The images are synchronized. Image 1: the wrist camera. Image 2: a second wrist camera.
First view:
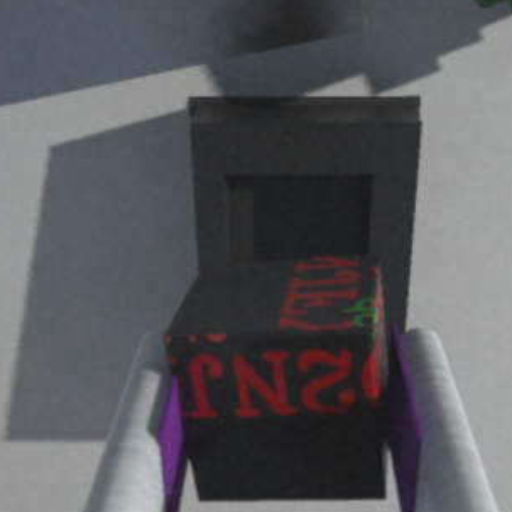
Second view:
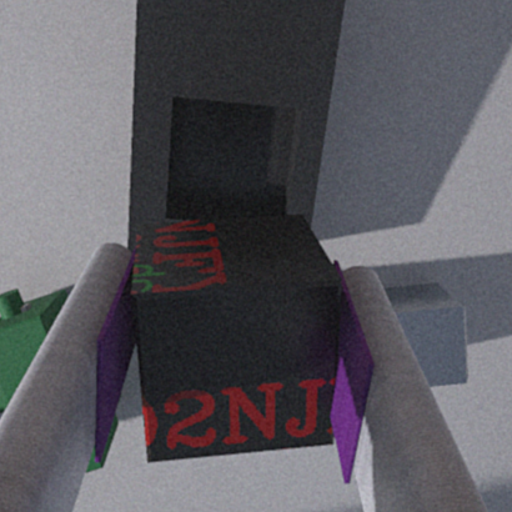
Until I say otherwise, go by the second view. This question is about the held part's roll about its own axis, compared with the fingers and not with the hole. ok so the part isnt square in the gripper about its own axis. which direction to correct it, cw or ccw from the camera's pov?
cw
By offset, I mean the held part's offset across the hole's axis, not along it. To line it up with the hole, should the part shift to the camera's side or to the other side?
the camera's side
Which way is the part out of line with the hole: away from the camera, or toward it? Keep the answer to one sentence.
It is out of line away from the camera.
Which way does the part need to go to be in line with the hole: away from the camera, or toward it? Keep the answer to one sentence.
It needs to go toward the camera.
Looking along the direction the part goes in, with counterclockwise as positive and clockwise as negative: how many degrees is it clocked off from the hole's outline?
7°
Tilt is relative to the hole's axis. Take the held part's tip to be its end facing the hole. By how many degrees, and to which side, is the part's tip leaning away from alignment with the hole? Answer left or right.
7 degrees, left
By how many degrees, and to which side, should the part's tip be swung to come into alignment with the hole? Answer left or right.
7 degrees, right
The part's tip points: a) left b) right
a
